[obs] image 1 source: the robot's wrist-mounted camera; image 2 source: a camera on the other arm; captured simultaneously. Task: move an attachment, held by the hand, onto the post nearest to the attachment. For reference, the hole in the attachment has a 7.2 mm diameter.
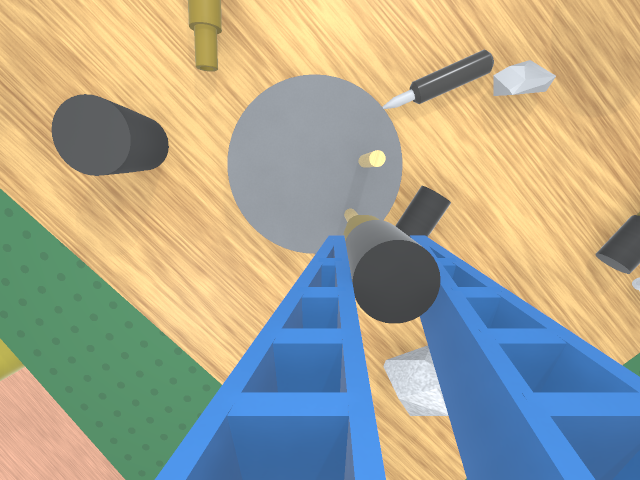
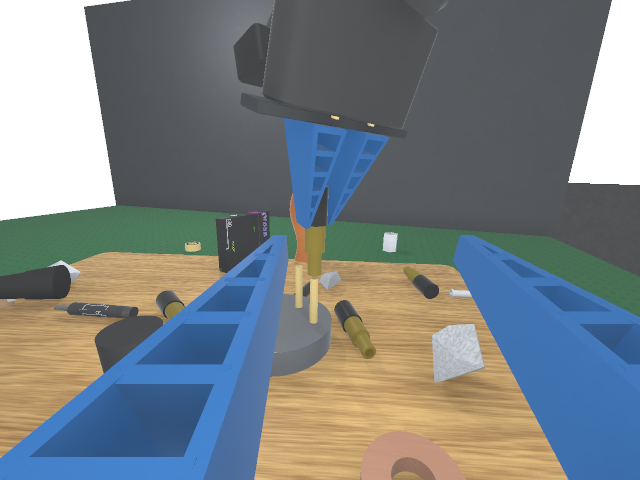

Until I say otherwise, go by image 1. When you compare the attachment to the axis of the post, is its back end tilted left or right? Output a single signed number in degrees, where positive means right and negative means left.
0
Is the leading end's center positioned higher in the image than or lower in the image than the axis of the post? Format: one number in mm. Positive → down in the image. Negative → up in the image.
0.0
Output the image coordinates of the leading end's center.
(359, 228)
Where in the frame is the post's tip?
(358, 226)
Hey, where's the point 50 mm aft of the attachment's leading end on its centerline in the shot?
(380, 259)
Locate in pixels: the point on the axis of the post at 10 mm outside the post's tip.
(361, 230)
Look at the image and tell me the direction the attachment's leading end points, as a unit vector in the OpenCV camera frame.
[0.00, -0.20, 0.98]
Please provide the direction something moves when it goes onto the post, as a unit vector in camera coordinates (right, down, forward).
[0.00, -0.20, 0.98]
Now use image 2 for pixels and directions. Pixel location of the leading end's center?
(314, 273)
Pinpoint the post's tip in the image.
(314, 277)
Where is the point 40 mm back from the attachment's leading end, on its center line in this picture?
(315, 225)
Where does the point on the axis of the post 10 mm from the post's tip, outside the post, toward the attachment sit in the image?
(314, 266)
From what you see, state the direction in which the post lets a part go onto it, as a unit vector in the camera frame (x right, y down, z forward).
[-0.03, 0.97, 0.25]
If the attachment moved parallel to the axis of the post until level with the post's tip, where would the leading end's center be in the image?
(314, 277)
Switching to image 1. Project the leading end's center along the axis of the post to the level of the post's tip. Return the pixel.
(358, 226)
